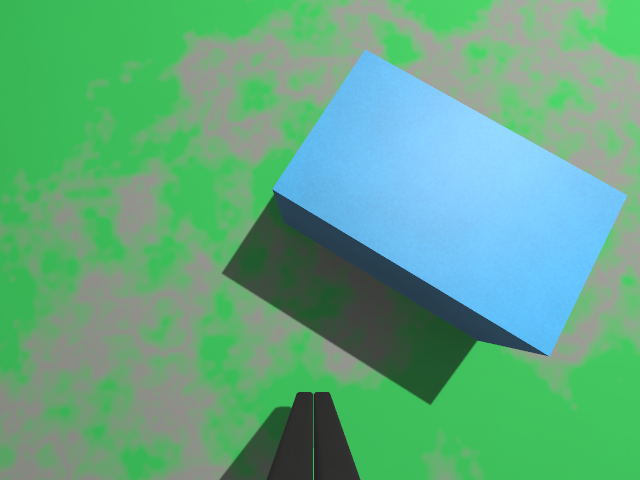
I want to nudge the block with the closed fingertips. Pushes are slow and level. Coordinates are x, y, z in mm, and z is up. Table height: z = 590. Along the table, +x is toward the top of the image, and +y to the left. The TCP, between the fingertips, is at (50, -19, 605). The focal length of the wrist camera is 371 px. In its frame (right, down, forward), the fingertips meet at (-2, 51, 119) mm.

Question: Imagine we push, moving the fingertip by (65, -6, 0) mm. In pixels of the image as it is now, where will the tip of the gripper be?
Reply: (332, 202)

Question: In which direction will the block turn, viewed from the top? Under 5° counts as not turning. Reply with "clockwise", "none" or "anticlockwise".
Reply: clockwise
